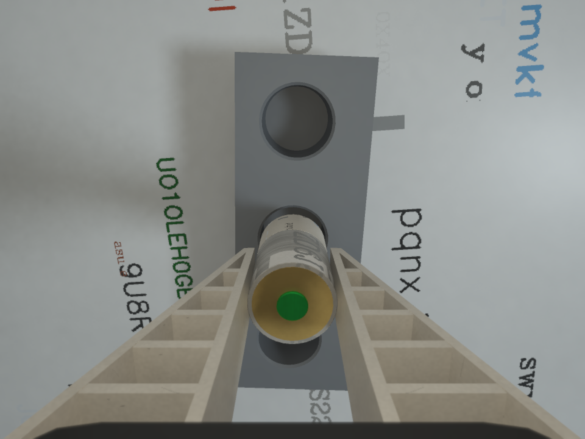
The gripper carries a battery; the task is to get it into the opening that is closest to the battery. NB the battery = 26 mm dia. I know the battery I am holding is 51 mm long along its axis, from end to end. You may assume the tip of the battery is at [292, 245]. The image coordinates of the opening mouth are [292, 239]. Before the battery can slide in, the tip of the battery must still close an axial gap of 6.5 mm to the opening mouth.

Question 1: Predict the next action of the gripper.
It's lined up and straight, so push it straight in.
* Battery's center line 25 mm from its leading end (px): [292, 270]
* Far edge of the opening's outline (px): [292, 270]
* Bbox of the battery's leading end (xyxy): [260, 214, 324, 275]
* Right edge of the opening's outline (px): [325, 239]
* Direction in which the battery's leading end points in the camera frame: [0.00, -0.28, 0.96]
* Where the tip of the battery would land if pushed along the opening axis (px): [292, 240]
